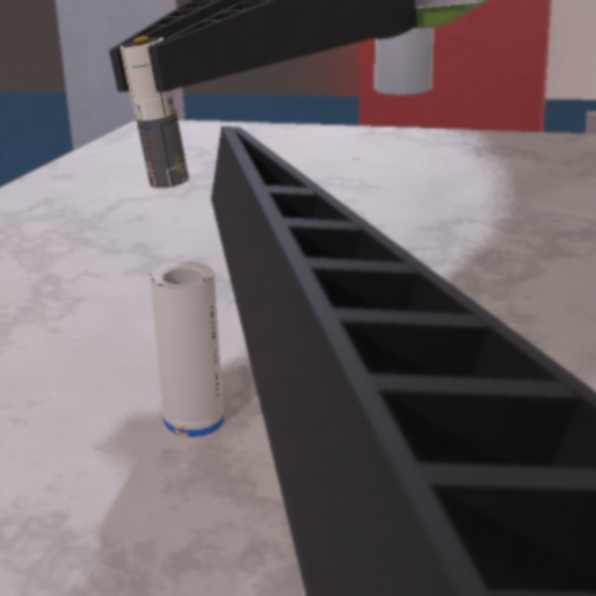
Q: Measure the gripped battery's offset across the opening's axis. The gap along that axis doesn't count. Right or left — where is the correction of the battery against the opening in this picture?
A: Right
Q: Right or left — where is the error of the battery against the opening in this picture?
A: Left
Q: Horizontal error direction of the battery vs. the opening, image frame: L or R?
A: L
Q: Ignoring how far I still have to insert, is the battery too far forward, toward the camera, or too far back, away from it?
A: It's too far forward.
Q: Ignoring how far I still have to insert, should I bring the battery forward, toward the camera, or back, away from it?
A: I should bring it back.
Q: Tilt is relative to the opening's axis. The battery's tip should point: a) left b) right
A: a
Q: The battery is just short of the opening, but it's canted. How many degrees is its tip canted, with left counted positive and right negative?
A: -6°
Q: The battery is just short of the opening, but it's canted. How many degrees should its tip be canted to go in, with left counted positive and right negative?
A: +6°
